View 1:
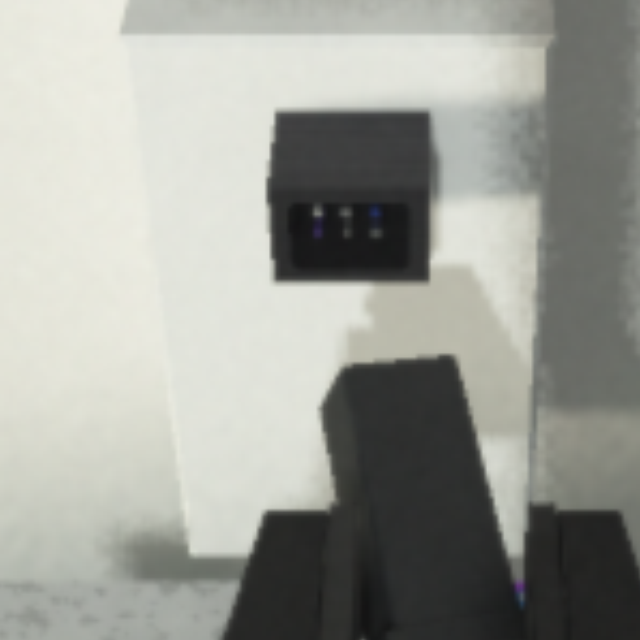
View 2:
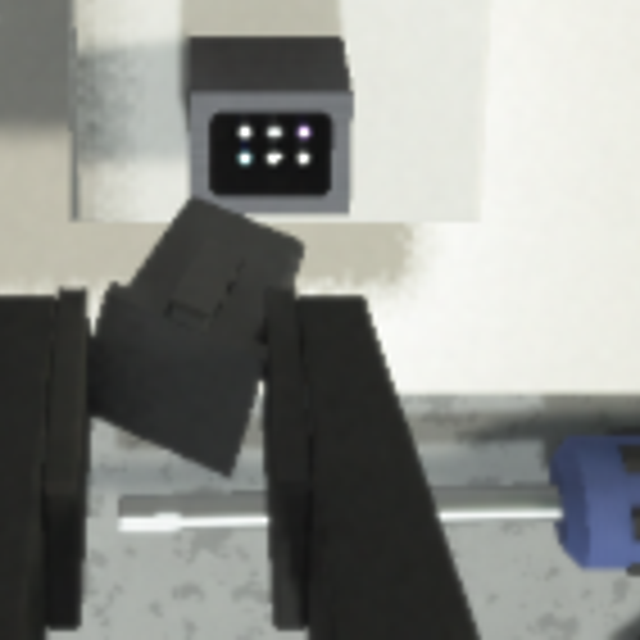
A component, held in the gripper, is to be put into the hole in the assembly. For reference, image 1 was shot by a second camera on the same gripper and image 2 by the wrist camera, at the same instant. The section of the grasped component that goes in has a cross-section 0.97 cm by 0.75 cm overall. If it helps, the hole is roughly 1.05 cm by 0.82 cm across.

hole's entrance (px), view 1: (349, 236)
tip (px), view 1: (386, 380)
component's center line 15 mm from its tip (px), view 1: (431, 578)
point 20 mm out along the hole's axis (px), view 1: (337, 438)
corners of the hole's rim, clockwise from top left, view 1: (286, 202), (410, 202), (411, 270), (291, 270)
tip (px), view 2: (233, 262)
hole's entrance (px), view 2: (270, 155)
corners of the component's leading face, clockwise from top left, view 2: (189, 191), (308, 241), (279, 333), (160, 283)
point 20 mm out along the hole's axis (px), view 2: (285, 312)
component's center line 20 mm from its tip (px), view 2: (170, 376)
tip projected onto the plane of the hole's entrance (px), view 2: (228, 152)
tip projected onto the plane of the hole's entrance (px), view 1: (391, 238)
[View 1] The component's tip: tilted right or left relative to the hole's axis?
left
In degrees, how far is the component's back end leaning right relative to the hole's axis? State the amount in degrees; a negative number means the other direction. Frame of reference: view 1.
15
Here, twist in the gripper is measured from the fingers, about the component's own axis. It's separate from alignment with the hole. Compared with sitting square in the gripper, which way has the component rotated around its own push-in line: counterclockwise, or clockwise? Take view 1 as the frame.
It has rotated clockwise, by 17 degrees.
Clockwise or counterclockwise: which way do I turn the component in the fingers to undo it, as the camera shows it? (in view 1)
counterclockwise
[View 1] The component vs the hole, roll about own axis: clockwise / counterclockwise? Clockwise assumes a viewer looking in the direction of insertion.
clockwise
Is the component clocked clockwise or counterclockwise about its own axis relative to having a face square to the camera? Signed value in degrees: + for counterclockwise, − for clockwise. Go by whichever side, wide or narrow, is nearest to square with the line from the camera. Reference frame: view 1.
-21
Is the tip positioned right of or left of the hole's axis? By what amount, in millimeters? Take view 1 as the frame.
right, 4 mm
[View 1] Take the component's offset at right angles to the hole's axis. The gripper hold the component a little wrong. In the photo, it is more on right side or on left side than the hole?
Right side
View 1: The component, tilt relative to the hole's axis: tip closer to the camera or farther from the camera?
closer
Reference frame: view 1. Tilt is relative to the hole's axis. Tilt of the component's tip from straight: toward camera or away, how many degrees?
Toward, 15°
